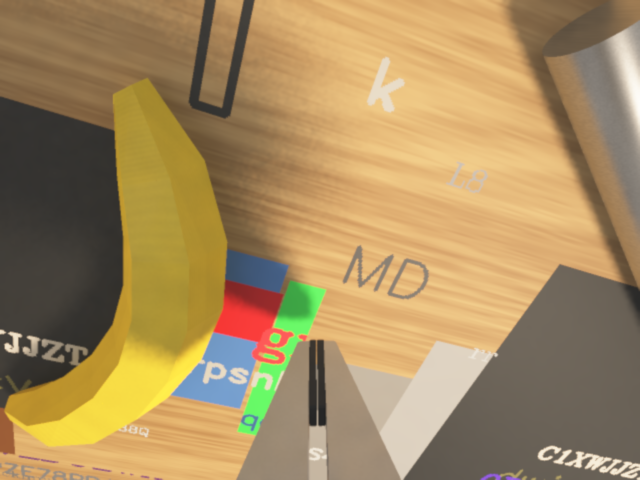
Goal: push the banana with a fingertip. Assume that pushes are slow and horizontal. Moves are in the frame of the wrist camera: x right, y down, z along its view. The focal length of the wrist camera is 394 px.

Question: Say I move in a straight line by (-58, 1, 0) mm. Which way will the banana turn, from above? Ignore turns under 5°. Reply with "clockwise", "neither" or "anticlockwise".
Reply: clockwise
